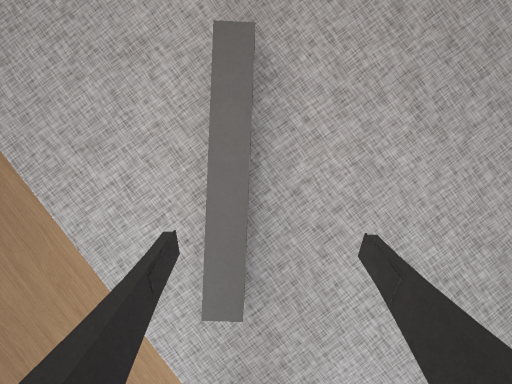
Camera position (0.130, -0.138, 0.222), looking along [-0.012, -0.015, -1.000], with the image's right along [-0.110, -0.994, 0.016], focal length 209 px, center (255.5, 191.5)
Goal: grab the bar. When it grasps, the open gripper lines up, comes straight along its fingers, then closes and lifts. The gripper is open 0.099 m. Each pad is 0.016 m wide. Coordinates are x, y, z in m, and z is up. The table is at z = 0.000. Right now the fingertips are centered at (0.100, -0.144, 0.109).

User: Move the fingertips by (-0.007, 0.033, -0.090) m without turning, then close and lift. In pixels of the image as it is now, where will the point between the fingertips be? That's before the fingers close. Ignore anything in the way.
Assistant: (229, 230)

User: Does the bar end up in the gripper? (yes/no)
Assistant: yes

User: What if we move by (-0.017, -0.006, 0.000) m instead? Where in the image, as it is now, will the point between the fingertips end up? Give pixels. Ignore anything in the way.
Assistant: (284, 273)

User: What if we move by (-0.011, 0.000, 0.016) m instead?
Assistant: (275, 276)

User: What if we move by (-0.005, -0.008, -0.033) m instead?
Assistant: (278, 236)

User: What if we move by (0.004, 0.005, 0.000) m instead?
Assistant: (259, 237)

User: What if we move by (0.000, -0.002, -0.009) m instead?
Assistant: (271, 238)

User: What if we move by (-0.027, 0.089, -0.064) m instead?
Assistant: (161, 267)

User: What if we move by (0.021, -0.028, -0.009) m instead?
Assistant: (313, 198)

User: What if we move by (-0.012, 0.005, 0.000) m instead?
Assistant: (263, 266)
